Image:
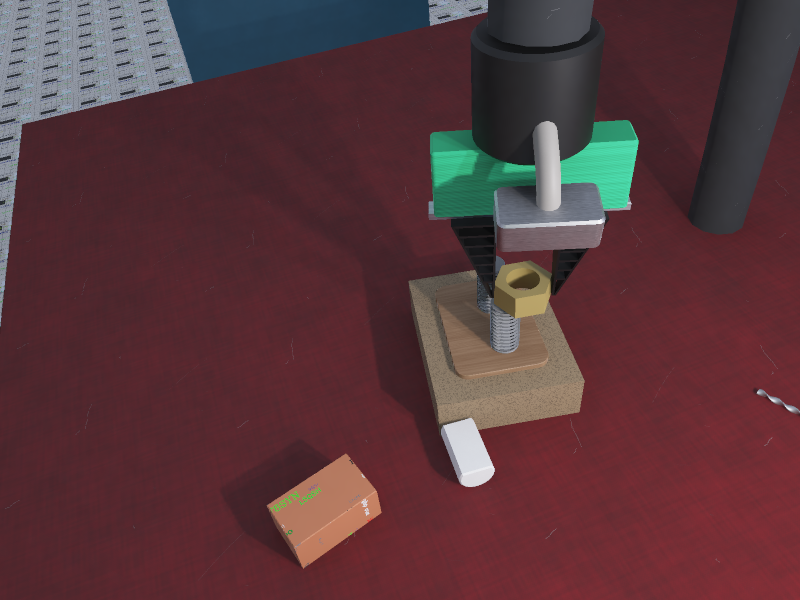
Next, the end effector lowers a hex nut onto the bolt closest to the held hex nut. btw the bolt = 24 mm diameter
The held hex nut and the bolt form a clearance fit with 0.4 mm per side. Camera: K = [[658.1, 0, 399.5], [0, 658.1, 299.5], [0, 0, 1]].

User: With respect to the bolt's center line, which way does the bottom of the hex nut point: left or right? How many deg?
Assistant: Right, 1.3°
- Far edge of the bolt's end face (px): x=506, y=292
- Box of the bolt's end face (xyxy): [491, 292, 519, 311]
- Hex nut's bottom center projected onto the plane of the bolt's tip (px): x=522, y=301
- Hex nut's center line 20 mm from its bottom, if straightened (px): x=523, y=279
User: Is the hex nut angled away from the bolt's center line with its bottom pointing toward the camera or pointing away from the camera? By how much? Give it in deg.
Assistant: Toward, 0.4°
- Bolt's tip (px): x=505, y=301
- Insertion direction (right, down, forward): [0.09, 0.72, 0.69]
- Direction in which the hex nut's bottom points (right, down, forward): [0.11, 0.72, 0.68]
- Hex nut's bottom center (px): x=522, y=298
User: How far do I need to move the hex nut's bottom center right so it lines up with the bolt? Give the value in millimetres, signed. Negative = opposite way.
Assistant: -12.7
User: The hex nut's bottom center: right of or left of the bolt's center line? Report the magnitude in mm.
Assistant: Right, 12.7 mm
